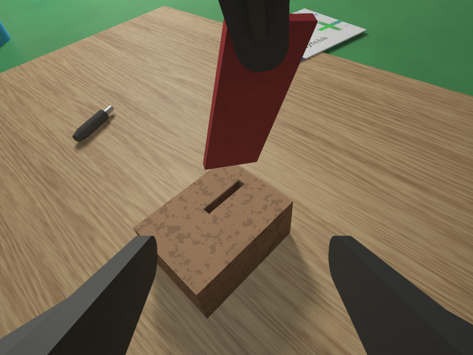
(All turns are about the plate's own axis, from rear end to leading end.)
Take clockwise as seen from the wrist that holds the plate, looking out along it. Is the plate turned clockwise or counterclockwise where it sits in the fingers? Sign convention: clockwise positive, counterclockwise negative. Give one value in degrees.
-19

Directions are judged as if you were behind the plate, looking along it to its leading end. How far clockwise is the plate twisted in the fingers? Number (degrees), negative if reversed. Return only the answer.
-19

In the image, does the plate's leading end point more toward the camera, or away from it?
away
